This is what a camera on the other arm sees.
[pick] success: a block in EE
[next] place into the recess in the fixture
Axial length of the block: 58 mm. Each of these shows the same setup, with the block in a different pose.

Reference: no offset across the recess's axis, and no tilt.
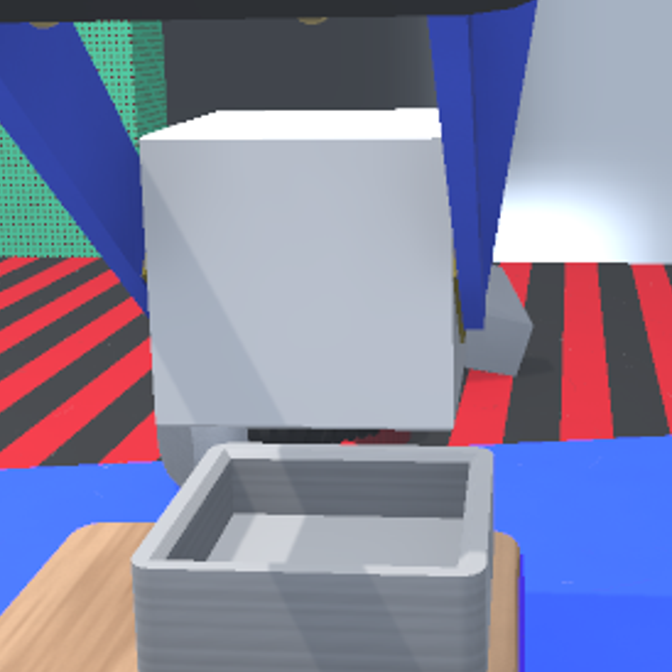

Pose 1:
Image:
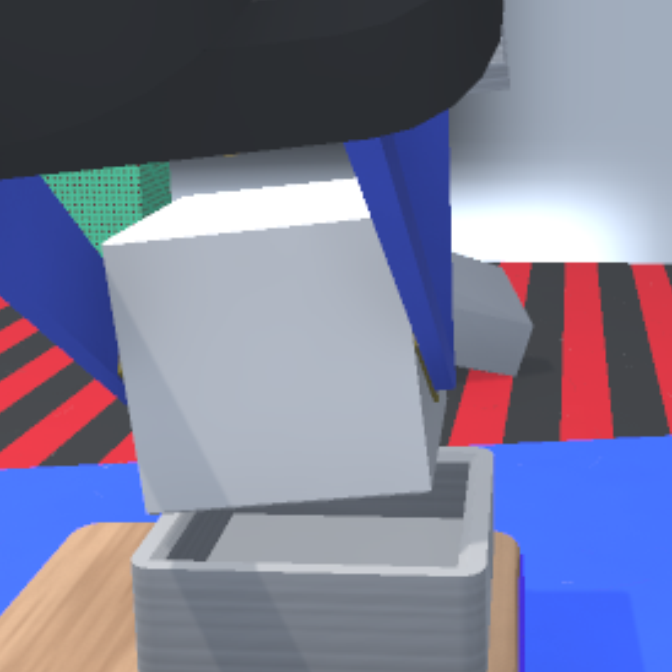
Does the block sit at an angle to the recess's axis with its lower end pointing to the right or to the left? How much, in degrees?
6 degrees right
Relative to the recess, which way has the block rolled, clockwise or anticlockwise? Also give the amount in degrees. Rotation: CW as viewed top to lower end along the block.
0 degrees
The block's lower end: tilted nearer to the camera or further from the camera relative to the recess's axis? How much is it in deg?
1 degree nearer
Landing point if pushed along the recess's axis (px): [312, 491]
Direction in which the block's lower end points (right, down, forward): [0.12, 0.98, 0.18]
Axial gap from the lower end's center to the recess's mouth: 9.1 mm
